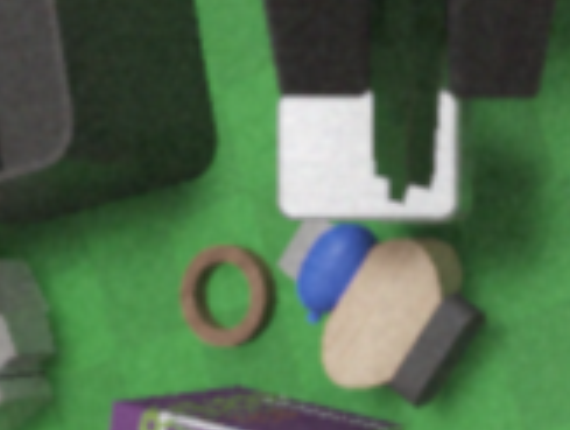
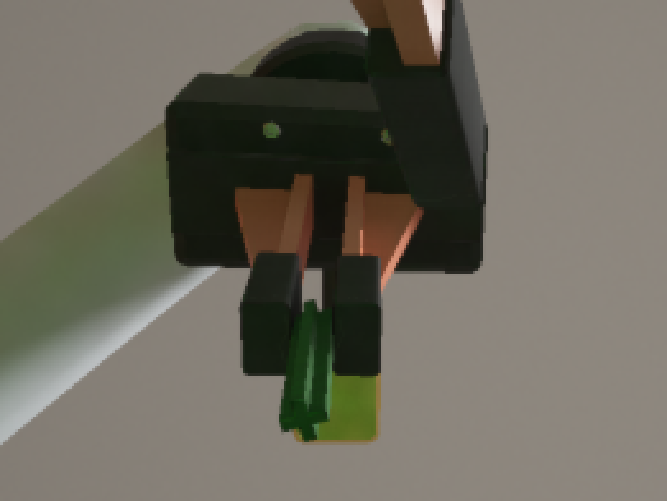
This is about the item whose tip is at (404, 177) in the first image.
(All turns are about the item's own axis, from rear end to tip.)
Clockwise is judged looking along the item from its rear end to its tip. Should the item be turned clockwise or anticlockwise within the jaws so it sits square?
Anticlockwise
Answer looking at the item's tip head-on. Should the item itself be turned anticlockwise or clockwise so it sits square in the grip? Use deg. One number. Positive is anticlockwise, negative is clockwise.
-16
